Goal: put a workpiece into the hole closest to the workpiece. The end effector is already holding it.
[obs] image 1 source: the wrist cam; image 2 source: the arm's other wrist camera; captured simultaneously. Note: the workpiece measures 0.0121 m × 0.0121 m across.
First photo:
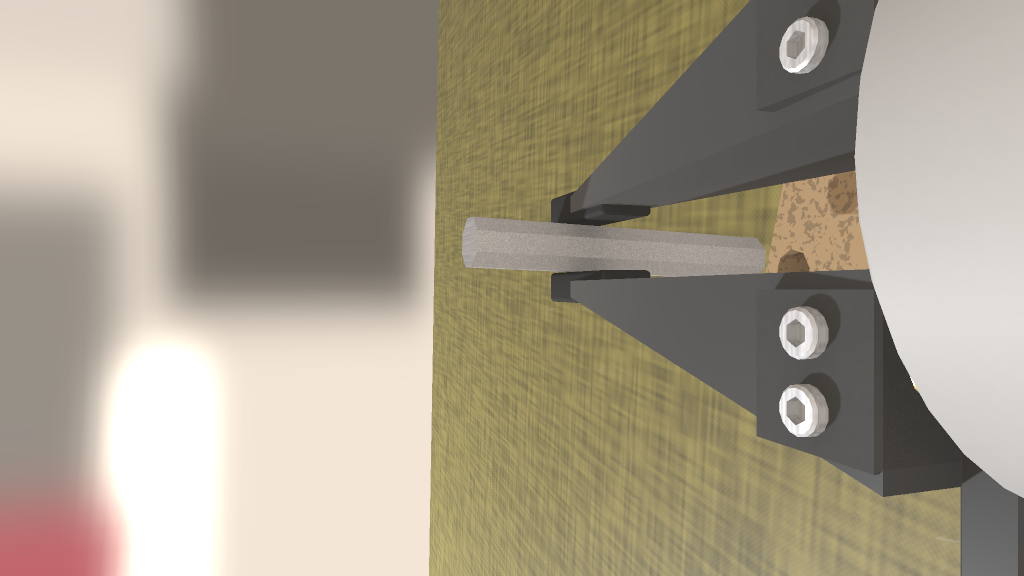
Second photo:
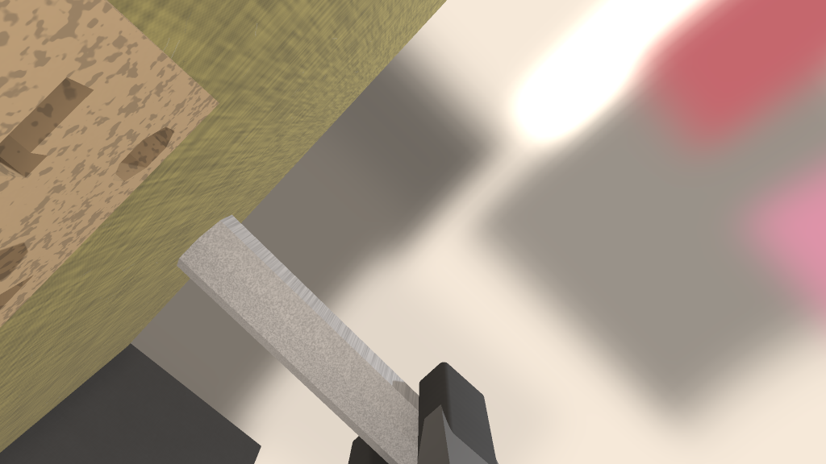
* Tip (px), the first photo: [750, 259]
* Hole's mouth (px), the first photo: [792, 271]
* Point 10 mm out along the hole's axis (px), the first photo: [765, 271]
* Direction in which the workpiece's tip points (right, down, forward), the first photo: [0.93, 0.03, 0.36]
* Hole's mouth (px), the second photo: [144, 154]
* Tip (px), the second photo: [204, 239]
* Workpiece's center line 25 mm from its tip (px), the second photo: [304, 334]
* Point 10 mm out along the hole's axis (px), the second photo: [188, 193]
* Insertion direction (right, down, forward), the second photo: [-0.72, -0.68, -0.17]
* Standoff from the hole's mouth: 17.9 mm
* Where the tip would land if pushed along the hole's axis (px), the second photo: [124, 171]
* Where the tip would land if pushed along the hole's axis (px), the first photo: [799, 260]
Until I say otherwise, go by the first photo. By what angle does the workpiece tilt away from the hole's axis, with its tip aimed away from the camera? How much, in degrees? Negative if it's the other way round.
3
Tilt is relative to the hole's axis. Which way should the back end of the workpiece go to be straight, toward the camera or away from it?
Away from the camera, by 3°.
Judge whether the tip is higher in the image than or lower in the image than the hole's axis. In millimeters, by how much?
3.6 mm higher
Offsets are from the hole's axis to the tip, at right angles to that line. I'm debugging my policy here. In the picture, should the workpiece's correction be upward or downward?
Downward
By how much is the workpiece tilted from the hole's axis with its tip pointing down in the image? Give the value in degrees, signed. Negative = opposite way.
2
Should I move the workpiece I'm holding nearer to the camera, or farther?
I should move it farther.
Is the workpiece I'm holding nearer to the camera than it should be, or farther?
It's nearer than it should be.
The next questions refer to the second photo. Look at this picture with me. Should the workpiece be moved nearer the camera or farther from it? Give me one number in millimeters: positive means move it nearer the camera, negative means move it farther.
-1.0 mm
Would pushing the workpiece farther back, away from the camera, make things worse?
No
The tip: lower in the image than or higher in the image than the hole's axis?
Lower
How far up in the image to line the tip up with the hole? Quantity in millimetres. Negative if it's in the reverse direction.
4.4
